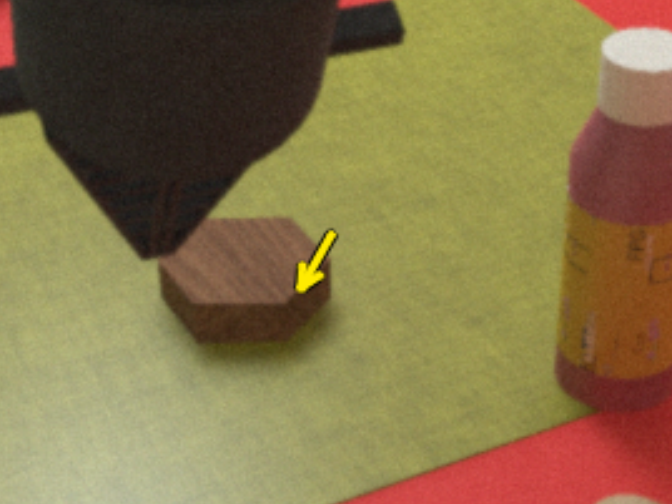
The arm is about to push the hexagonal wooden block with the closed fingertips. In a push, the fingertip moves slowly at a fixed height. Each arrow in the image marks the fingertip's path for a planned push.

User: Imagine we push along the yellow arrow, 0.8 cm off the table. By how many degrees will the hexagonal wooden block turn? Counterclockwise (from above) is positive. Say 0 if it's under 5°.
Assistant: -32
